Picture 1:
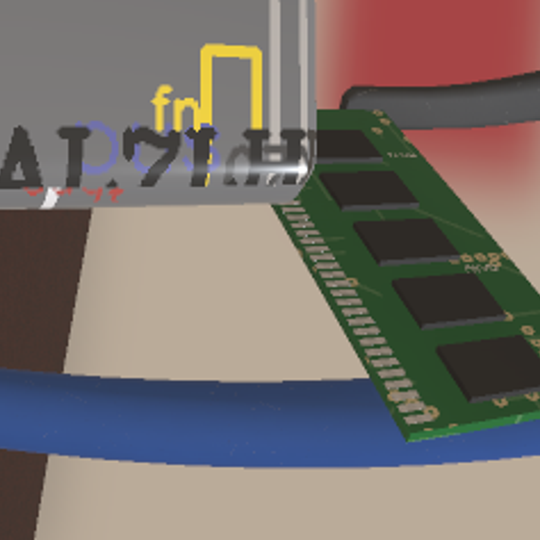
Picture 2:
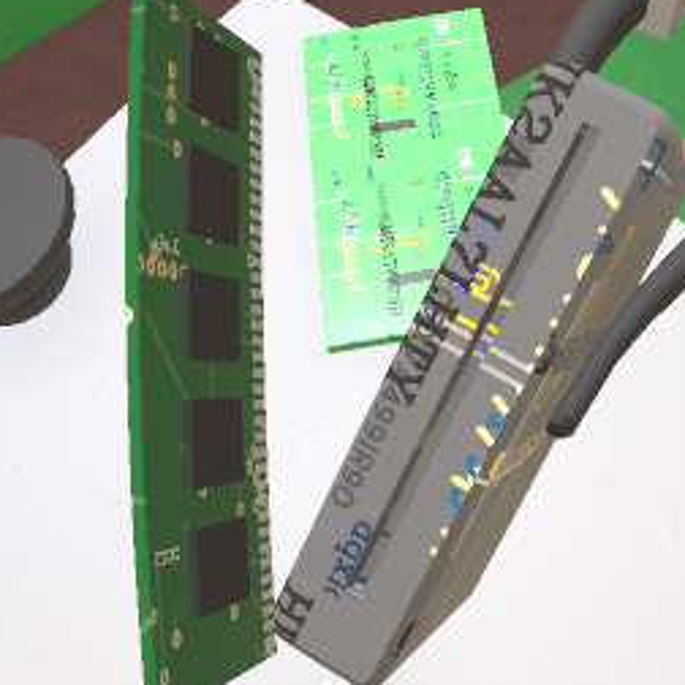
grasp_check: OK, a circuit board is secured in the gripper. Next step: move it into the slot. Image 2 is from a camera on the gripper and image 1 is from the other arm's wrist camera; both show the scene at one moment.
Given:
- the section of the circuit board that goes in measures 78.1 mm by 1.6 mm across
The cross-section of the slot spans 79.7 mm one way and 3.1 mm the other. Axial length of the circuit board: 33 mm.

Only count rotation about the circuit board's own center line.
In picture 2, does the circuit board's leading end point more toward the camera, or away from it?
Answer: Away
